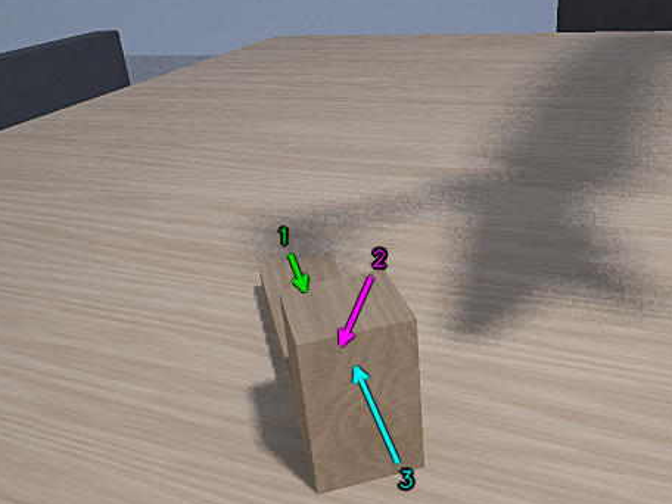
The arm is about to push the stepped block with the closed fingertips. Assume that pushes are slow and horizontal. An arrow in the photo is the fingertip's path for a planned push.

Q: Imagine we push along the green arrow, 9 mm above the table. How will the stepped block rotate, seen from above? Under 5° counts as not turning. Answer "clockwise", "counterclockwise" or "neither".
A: neither
